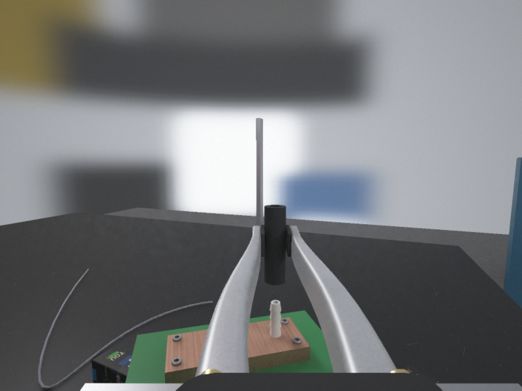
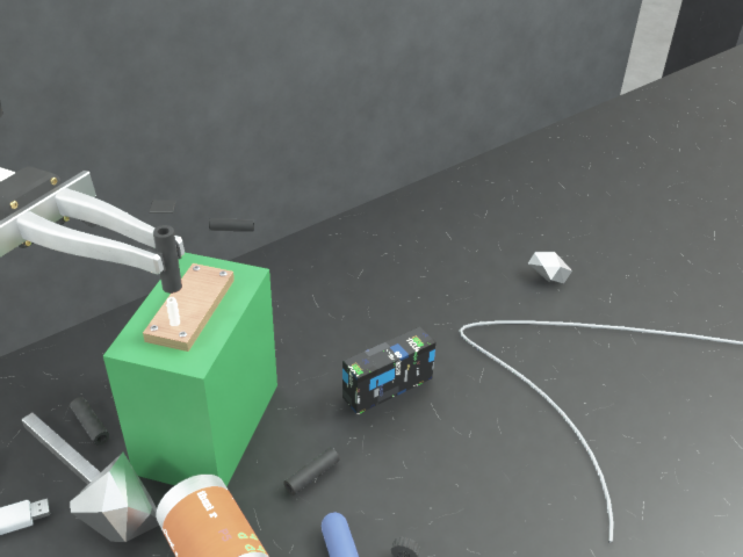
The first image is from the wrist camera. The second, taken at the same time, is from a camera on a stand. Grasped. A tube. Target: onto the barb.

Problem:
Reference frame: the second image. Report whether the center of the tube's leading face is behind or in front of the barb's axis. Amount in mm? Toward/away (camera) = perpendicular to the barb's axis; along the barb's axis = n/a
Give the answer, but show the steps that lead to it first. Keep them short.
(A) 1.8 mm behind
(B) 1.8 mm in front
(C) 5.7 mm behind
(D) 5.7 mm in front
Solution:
The second image: lower end at [172, 287], barb at [171, 300]
The first image: lower end at [274, 280], barb at [275, 302]
Let g be the gap along the axis, d the offset away from the second image's camera, and s the offset to the right in the second image
s ≈ 2.1 mm
In the second image it looks 7.9 mm out along the axis: 0.76 g + 0.64 d = 7.9
In the first image it looks 11.8 mm out along the axis: 0.89 g - 0.35 d + 0.29 s = 11.8
Solving: g = 11.9 mm, d = -1.8 mm
=> B
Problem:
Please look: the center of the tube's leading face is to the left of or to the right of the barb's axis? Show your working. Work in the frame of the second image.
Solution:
Lower end at [172, 287], barb at [171, 300]
Gap along the axis ≈ 11.8 mm
Pushed straight on, it lands at [174, 301]
Its miss has a component of 3.3 px to the right
Scale that way ≈ 1.58 px/mm
Offset = 3.3 / 1.58 = 2.1 mm
=> right
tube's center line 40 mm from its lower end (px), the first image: [275, 214]
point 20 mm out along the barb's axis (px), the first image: [275, 269]
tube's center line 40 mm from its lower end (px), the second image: [164, 237]
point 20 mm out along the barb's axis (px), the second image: [167, 276]
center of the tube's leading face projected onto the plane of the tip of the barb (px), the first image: [274, 300]
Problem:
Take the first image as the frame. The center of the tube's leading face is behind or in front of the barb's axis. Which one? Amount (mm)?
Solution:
behind, 2.7 mm
